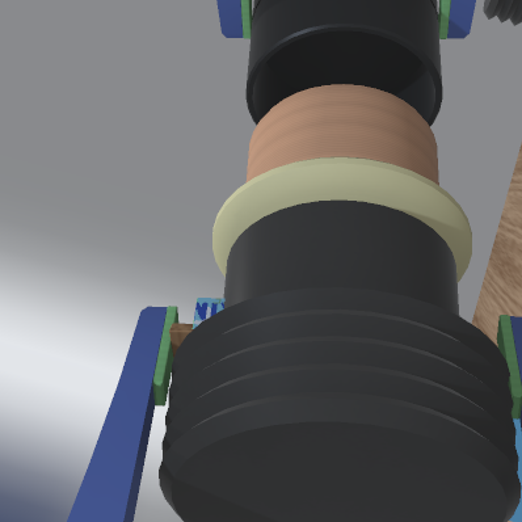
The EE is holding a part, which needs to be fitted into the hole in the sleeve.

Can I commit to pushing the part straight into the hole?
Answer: Yes. It's lined up and straight, so guide it straight in.

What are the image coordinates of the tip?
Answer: (342, 148)

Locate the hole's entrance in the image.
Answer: (343, 99)

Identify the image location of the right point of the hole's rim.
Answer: (435, 100)

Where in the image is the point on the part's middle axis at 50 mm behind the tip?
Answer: (338, 406)

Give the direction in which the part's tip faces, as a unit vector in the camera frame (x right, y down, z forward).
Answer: [0.09, -0.76, 0.65]

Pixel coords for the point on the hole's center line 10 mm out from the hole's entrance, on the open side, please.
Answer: (342, 141)

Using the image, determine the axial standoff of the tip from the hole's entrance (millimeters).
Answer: 11.7 mm

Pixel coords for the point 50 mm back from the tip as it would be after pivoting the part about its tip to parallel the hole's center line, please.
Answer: (338, 406)

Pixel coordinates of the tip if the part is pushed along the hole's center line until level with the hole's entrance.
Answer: (343, 99)
